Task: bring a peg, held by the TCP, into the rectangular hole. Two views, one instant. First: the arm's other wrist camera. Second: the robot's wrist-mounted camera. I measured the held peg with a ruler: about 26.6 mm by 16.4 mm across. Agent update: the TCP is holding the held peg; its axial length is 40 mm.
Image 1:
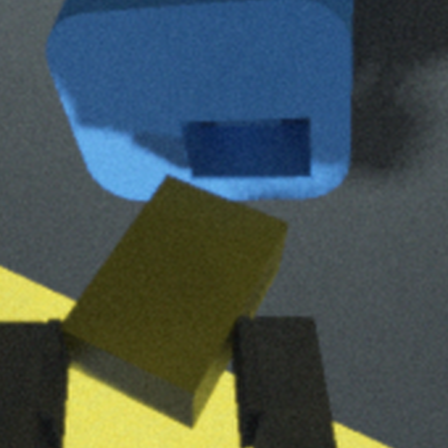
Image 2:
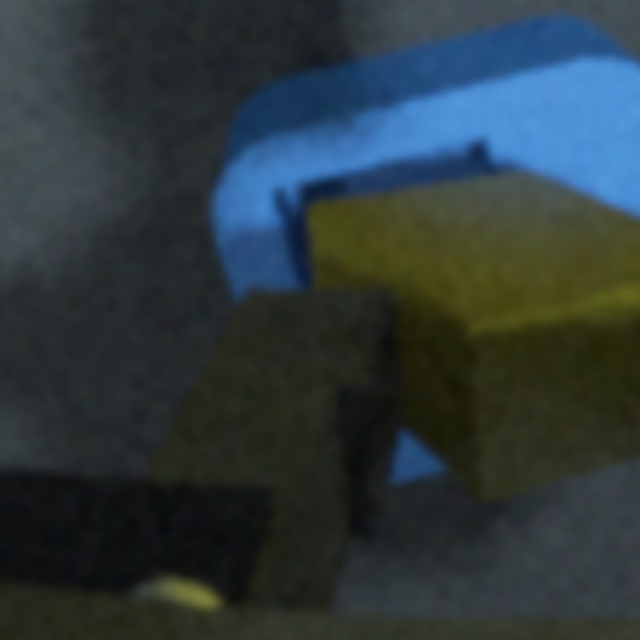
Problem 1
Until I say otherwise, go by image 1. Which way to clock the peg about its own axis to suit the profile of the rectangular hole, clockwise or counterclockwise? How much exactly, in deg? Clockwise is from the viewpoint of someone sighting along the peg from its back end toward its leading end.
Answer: 11° counterclockwise
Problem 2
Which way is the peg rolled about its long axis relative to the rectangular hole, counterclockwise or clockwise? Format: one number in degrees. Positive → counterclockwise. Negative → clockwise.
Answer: -11
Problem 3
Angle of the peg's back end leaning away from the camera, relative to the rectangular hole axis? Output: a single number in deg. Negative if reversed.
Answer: 3
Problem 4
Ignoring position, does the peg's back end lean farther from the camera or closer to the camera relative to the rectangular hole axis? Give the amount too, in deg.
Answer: 3° farther
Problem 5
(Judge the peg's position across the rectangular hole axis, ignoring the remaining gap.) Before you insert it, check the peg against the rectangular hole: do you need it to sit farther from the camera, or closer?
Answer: Closer
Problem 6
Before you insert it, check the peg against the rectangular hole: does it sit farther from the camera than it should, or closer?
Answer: Farther
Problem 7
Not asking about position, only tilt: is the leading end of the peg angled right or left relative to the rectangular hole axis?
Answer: right
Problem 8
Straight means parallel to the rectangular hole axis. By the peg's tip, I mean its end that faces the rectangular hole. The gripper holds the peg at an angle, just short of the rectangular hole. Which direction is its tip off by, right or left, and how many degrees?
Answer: Right, 19 degrees
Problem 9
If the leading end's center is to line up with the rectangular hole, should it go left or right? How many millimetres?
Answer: 2.5 mm right
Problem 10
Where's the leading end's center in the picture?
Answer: x=224, y=223
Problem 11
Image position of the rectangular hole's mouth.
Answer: x=246, y=151
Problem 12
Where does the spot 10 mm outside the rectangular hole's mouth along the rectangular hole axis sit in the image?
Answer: x=242, y=184
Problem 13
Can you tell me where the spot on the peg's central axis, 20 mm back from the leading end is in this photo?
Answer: x=178, y=296
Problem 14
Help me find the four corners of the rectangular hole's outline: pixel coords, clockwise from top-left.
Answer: x=179, y=123, x=308, y=118, x=311, y=177, x=192, y=179
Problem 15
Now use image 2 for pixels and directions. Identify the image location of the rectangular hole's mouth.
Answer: x=395, y=228
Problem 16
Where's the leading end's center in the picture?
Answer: x=427, y=257
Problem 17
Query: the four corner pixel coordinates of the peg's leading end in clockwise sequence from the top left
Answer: x=308, y=203, x=531, y=168, x=536, y=303, x=319, y=347
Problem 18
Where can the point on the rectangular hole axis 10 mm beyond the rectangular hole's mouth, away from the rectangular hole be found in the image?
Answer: x=400, y=256
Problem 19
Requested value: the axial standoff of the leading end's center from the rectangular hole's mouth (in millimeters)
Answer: 18.4
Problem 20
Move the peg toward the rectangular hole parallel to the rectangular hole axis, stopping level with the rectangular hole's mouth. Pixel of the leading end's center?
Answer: x=414, y=203
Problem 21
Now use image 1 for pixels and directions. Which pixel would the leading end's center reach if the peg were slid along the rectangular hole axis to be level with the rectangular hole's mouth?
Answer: x=233, y=160
